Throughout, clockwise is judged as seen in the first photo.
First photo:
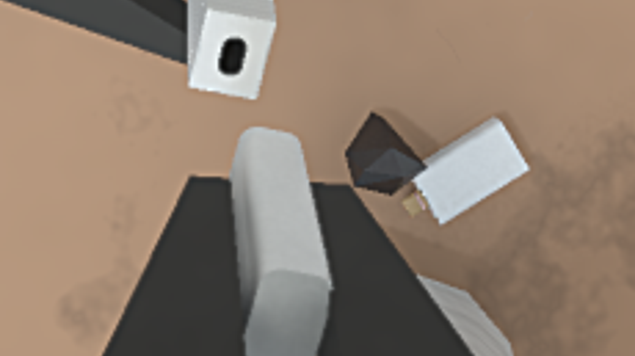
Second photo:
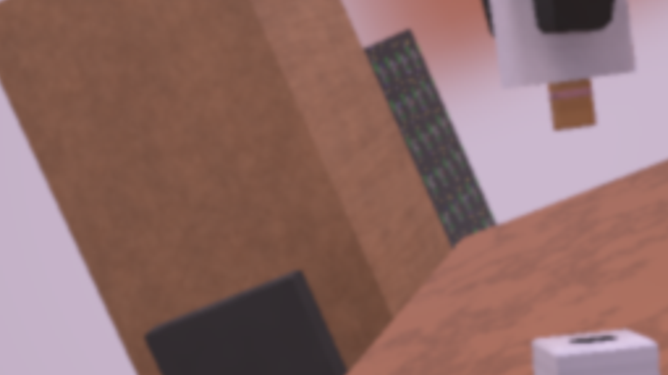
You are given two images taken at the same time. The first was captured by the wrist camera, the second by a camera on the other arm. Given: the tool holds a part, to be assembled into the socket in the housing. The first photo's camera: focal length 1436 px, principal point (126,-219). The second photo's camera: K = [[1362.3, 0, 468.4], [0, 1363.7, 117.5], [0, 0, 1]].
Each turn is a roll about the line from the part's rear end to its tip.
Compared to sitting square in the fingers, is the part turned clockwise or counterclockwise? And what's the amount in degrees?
10° clockwise
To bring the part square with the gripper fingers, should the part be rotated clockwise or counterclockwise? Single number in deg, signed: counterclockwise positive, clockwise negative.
10
